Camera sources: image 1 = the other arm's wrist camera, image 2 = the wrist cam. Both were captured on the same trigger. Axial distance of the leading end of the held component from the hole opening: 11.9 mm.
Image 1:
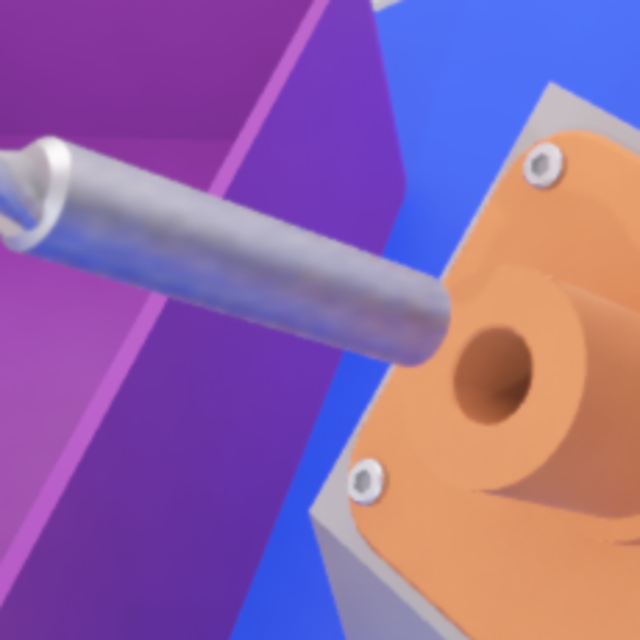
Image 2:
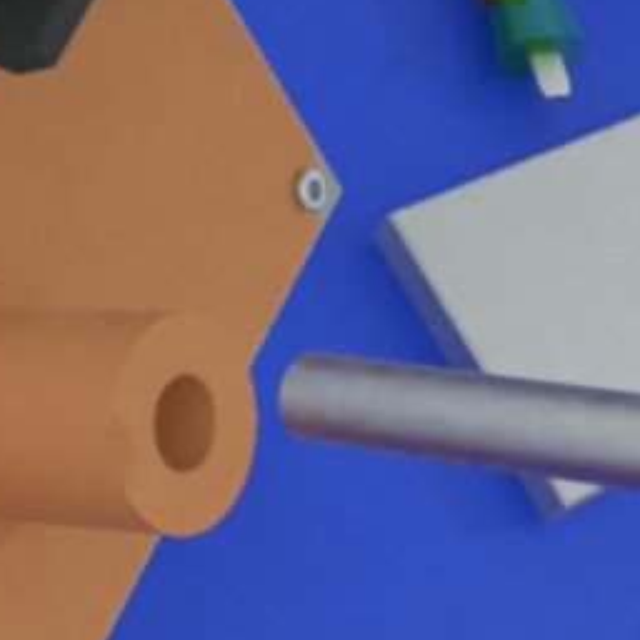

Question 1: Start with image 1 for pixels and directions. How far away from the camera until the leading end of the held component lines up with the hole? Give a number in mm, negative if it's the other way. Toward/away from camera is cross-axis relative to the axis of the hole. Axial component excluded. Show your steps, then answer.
Image 1: leading end at (422, 323), hole at (490, 375)
Image 2: leading end at (300, 394), hole at (187, 424)
Let g be the gap along the axis, d the offset away from image 1's camera, and s the offset downward in image 1
s ≈ -2.2 mm
In image 1 it looks 5.8 mm out along the axis: 0.63 g + 0.78 d + 0.01 s = 5.8
In image 2 it looks 8.5 mm out along the axis: 0.78 g - 0.24 d + 0.58 s = 8.5
Solving: g = 11.9 mm, d = -2.1 mm
Answer: 2.1
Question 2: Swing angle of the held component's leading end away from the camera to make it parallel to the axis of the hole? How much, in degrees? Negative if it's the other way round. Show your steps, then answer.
If it were straight, the held component would be seen about 42° from end-on
It's seen about 47° from end-on
Its rear end leans 47 - 42 = 5° away from the camera, so its leading end points towards the camera
Answer: 5
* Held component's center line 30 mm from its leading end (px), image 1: (67, 205)
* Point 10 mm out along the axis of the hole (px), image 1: (409, 350)
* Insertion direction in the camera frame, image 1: [0.55, 0.26, 0.79]
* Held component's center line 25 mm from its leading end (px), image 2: (581, 434)
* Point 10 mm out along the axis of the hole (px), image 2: (288, 429)
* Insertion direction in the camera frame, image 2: [-0.87, -0.08, 0.49]
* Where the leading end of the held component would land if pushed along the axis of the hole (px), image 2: (179, 389)
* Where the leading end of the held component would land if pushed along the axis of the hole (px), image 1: (518, 355)
